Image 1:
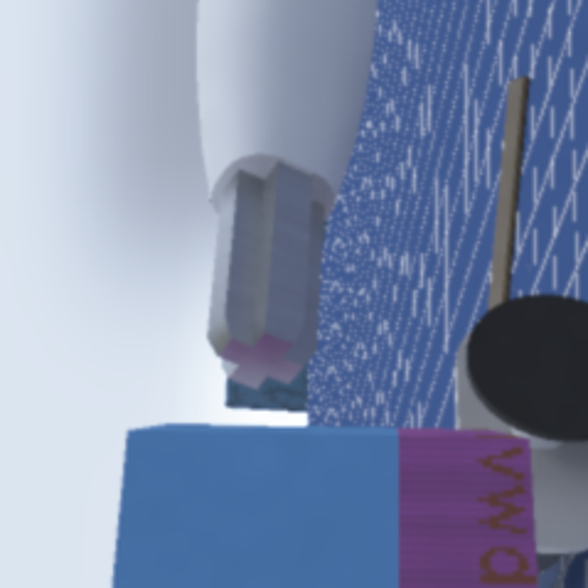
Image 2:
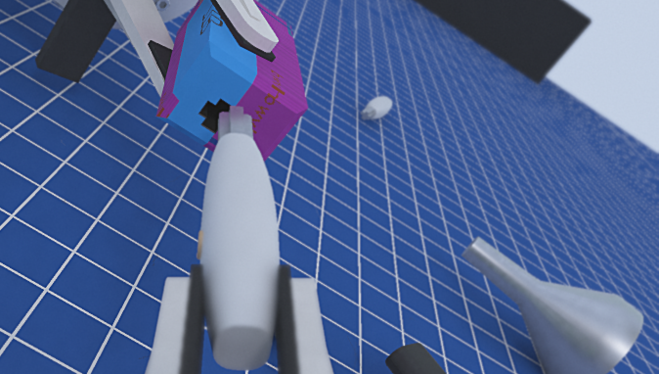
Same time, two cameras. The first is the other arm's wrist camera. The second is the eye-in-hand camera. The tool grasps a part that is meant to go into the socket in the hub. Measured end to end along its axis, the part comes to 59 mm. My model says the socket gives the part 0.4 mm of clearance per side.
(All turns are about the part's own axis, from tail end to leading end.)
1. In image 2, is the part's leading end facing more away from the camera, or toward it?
away
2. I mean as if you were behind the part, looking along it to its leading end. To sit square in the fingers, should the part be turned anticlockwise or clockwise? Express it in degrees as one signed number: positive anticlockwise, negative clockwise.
7
